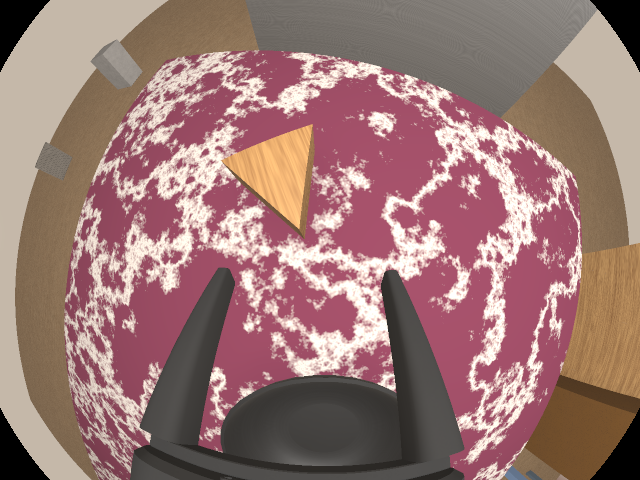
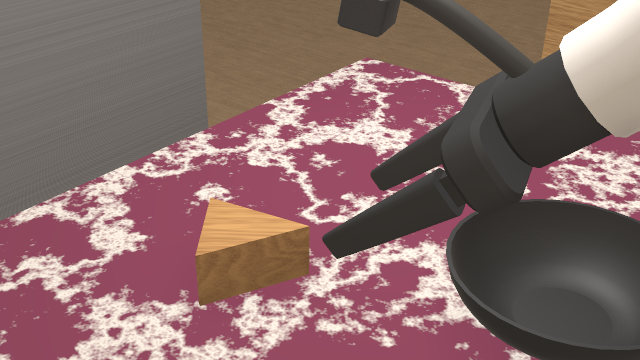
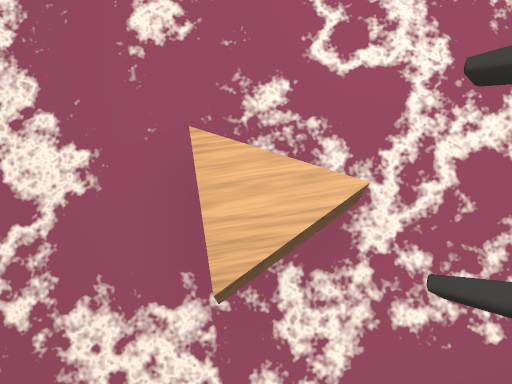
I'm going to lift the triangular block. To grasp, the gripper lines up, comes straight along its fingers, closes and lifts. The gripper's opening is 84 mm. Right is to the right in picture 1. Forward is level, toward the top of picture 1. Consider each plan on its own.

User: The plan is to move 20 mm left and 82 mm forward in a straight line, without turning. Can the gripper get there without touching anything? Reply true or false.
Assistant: true

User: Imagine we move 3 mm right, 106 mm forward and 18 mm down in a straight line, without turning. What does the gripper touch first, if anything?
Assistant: The triangular block

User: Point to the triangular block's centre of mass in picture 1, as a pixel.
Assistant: (280, 178)
